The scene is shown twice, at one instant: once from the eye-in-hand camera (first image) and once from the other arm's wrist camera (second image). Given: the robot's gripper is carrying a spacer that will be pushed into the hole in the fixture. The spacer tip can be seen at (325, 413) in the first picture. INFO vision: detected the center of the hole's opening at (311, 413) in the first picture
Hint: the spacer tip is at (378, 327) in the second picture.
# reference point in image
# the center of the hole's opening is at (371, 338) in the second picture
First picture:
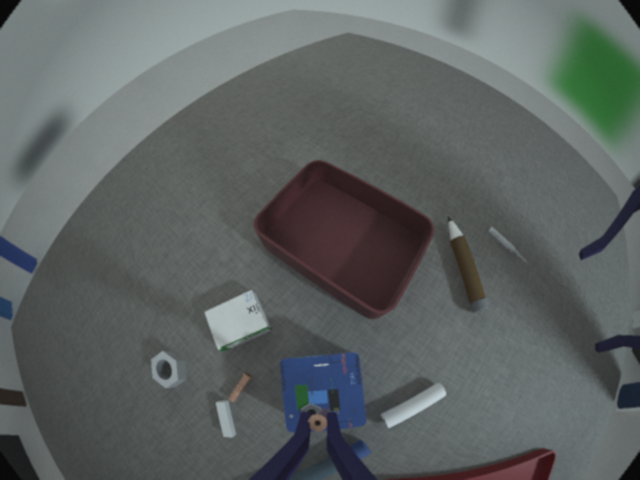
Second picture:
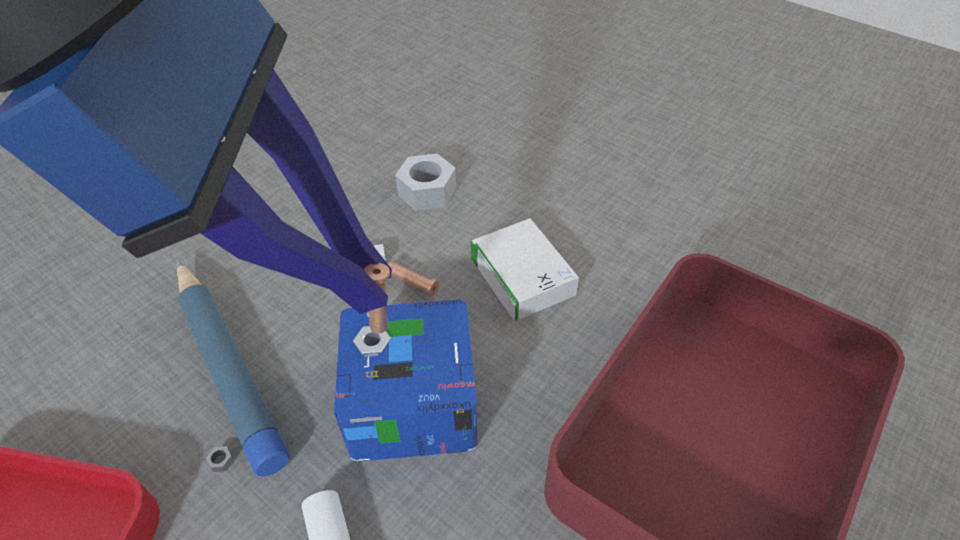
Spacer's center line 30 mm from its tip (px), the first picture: (317, 422)
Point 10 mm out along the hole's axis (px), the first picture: (310, 417)
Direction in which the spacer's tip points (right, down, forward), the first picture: [0.15, 0.51, 0.85]
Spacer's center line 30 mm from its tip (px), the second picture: (376, 272)
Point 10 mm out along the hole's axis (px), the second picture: (368, 324)
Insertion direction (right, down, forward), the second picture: [0.01, 0.66, 0.75]
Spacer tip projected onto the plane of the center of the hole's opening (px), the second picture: (385, 357)
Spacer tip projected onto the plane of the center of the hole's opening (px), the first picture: (325, 405)
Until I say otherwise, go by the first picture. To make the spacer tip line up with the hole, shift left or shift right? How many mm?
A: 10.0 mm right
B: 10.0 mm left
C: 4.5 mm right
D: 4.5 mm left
B
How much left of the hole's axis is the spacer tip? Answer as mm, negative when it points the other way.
-10.0
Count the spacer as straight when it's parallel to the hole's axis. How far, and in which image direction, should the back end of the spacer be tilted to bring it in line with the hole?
7° to the right
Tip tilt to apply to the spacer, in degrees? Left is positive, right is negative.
+7°
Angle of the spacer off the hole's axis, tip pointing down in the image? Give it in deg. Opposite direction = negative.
5
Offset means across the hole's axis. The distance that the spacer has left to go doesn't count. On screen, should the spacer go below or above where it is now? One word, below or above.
below
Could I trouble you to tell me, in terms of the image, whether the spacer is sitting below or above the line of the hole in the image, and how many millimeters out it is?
Above, 6.9 mm
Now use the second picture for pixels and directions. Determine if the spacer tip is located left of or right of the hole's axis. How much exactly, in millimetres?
Right, 3.8 mm
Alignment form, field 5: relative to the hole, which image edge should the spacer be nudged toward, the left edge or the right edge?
Left edge
